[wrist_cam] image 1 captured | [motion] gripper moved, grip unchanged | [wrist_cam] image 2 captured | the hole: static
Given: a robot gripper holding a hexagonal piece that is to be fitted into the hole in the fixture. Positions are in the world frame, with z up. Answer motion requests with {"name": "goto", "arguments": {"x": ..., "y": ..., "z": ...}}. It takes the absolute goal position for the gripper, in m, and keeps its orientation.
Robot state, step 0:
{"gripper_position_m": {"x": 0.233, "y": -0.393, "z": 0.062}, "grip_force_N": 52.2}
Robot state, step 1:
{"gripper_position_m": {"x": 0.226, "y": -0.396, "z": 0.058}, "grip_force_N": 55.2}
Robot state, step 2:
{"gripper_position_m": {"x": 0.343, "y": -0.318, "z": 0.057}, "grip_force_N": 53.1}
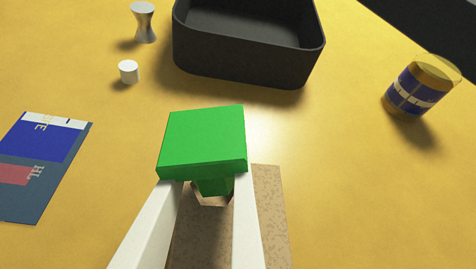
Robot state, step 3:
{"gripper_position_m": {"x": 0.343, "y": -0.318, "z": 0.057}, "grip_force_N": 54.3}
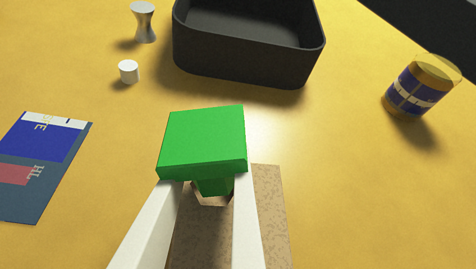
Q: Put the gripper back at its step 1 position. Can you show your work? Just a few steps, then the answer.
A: Now at {"x": 0.343, "y": -0.318, "z": 0.057}
Move by {"x": -0.117, "y": -0.078, "z": 0.001}
x: 0.343 - 0.117 = 0.226
y: -0.318 - 0.078 = -0.396
z: 0.057 + 0.001 = 0.058
So: {"name": "goto", "arguments": {"x": 0.226, "y": -0.396, "z": 0.058}}
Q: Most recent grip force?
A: 54.3 N
